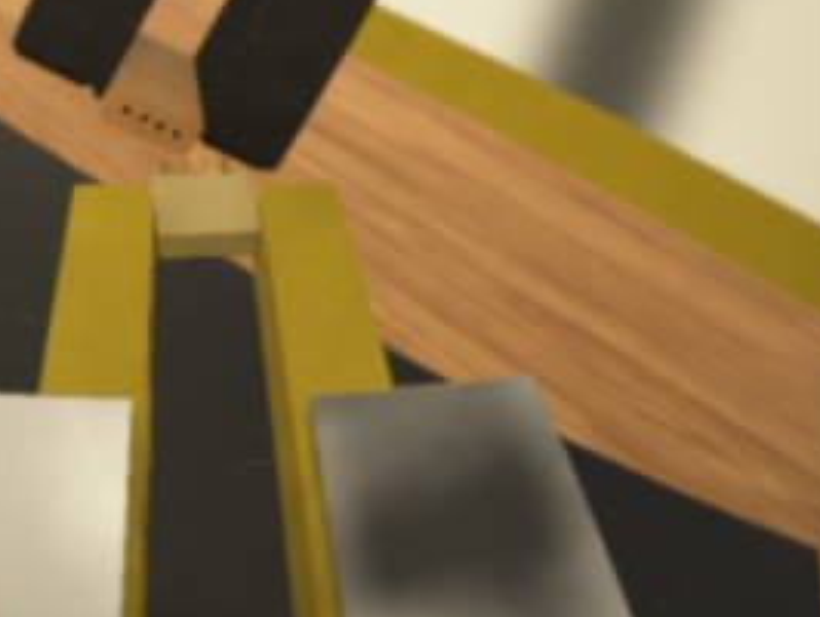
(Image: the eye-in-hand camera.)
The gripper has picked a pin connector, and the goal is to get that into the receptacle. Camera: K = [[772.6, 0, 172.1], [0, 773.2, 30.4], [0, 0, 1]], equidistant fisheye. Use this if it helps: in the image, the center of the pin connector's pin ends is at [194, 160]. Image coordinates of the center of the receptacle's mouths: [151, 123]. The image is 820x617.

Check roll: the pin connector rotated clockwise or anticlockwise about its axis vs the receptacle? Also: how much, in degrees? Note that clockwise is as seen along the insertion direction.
29° anticlockwise
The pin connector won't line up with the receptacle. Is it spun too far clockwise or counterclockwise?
It's spun 29° too far counterclockwise.
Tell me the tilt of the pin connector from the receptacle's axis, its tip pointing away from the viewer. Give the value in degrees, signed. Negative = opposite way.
3
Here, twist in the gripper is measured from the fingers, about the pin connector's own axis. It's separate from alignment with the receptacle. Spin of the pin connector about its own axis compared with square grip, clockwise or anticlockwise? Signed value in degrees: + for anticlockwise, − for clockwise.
0
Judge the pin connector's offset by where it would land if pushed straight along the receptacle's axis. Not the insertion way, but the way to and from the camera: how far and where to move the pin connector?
3.1 mm closer to the camera
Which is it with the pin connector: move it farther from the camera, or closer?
Move it closer to the camera, 3.1 mm.
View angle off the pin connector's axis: 28°
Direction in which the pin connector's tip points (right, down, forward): [-0.06, -0.31, 0.95]
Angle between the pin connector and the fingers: 7°
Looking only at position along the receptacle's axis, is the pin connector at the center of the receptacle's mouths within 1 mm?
No
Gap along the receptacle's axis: 5.1 mm
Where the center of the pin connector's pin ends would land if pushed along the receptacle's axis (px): [191, 141]
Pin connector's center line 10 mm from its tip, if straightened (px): [198, 203]
